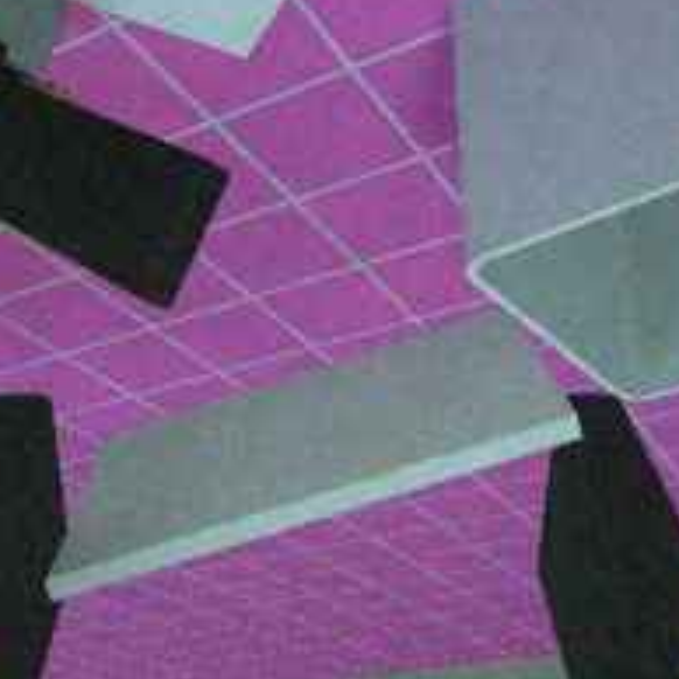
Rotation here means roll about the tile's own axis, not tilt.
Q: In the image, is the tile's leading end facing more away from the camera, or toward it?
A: Away
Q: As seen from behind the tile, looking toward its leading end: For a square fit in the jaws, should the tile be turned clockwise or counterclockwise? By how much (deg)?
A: 19° clockwise
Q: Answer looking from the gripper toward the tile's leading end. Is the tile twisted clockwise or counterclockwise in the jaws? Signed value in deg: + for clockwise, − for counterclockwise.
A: -19
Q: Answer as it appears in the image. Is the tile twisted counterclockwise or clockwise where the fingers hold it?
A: Counterclockwise
